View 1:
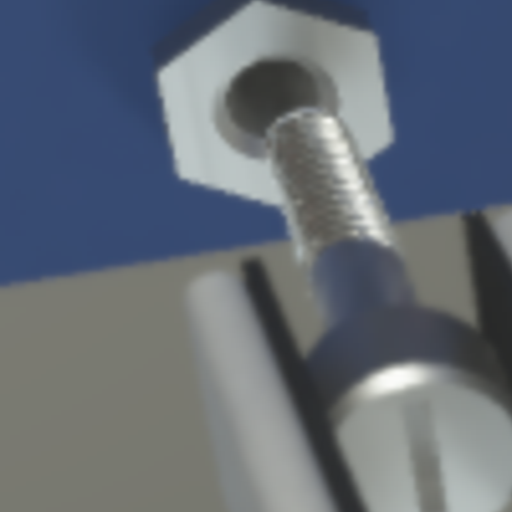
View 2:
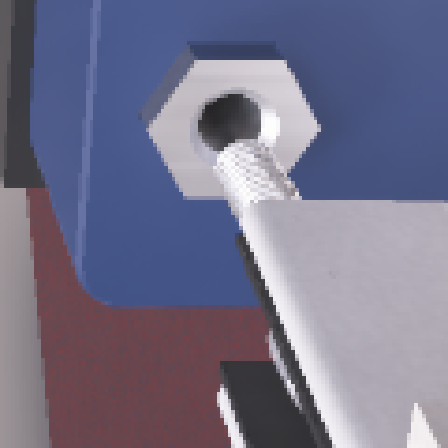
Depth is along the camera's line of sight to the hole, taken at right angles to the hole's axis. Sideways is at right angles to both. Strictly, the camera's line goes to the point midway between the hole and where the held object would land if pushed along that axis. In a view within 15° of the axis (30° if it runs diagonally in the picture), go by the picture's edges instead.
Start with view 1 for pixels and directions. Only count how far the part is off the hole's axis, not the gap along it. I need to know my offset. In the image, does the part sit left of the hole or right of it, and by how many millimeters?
Right of it, 1.2 mm

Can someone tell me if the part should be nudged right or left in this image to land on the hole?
It should be nudged left.
